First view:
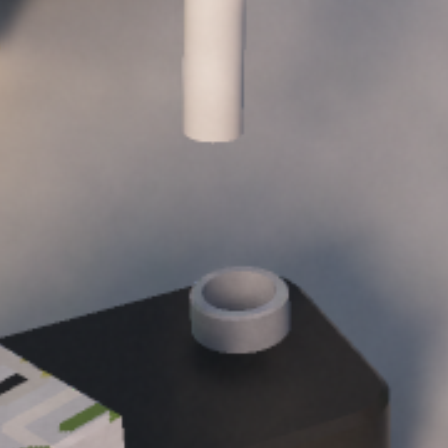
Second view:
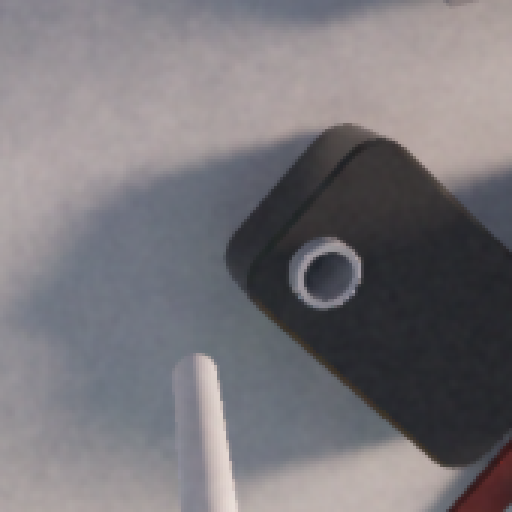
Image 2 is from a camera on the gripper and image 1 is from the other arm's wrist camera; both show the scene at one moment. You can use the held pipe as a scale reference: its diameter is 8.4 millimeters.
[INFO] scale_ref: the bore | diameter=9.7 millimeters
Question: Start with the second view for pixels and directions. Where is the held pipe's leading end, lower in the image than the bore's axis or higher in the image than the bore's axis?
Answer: lower

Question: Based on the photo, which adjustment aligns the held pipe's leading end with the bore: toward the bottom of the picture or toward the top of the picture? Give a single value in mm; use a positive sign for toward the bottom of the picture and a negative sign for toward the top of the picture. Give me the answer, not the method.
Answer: -17.4

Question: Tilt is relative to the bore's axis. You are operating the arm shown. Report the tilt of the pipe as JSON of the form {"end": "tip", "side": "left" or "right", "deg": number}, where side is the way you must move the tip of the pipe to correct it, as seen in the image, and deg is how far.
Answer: {"end": "tip", "side": "left", "deg": 8}

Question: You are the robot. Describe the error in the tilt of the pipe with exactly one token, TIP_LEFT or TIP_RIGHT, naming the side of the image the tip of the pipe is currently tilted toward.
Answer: TIP_RIGHT
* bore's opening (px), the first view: (239, 290)
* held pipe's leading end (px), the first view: (212, 131)
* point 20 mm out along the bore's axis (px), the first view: (232, 157)
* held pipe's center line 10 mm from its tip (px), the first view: (213, 64)
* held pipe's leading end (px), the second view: (194, 374)
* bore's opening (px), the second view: (328, 276)
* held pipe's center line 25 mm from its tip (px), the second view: (198, 416)
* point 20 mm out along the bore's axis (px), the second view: (358, 302)
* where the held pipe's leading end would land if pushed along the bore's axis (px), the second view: (188, 364)
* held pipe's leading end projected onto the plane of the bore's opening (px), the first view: (215, 175)
